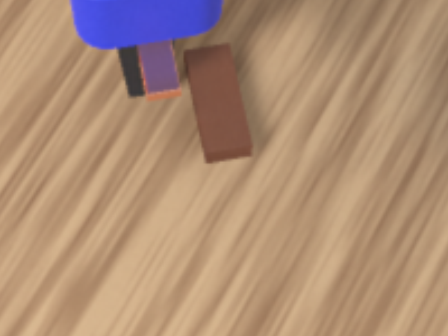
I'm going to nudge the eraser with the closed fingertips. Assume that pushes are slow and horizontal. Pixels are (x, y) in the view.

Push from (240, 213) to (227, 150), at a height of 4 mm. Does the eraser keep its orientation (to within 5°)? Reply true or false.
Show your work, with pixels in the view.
In the view, it goes mostly up.
The center of mass is at (217, 102).
The push's line passes through the center of mass.
Pushing up, through the center of mass, slides it with almost no turn.
Answer: true
